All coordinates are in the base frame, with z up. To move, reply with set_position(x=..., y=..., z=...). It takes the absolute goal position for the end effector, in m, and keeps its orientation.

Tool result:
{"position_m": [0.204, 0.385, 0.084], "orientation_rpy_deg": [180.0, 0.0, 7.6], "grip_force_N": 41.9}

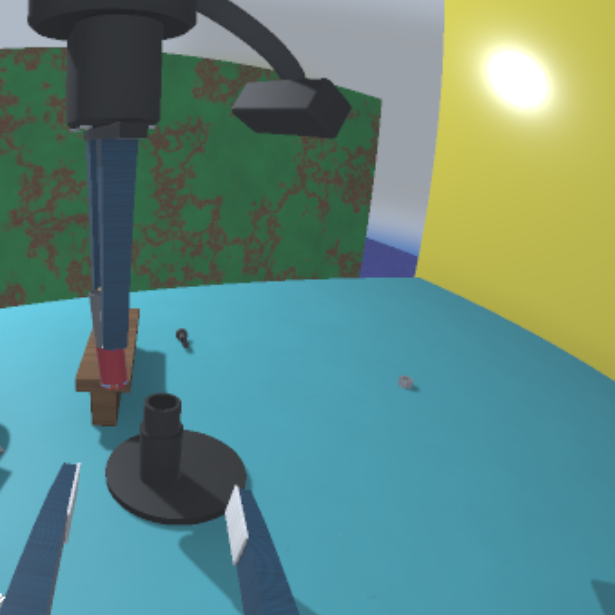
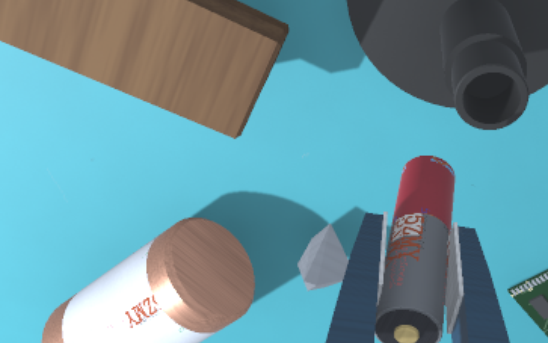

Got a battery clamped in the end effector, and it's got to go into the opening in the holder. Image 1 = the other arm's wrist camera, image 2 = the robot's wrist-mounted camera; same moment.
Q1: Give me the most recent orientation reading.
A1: [180.0, 0.0, 7.6]

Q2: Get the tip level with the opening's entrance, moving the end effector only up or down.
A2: set_position(x=0.204, y=0.385, z=0.077)

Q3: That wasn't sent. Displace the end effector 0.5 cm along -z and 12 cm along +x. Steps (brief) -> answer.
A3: Now at [0.204, 0.385, 0.084]
Move by [0.120, 0.000, -0.005]
x: 0.204 + 0.120 = 0.324
y: 0.385 + 0.000 = 0.385
z: 0.084 - 0.005 = 0.079
Answer: set_position(x=0.324, y=0.385, z=0.079)
